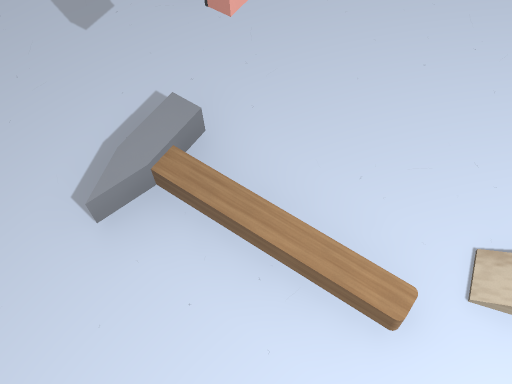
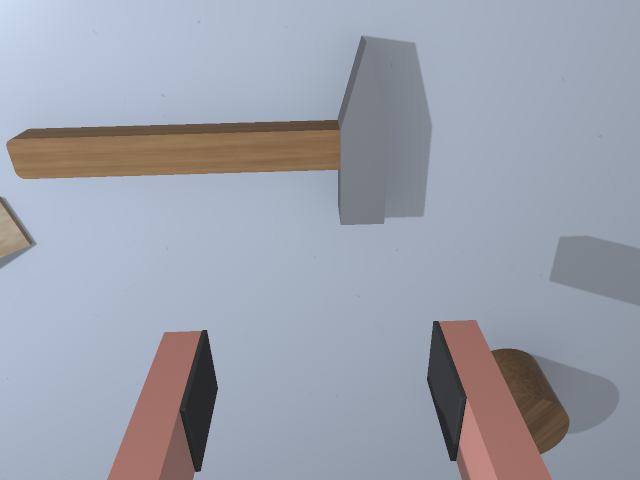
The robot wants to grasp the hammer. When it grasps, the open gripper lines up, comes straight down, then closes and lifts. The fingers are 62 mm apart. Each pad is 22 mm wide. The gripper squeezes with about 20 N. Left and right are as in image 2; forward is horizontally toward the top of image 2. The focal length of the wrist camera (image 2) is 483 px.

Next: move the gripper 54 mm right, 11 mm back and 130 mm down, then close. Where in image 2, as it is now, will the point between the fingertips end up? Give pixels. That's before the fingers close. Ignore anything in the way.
[415, 198]

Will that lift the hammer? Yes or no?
No
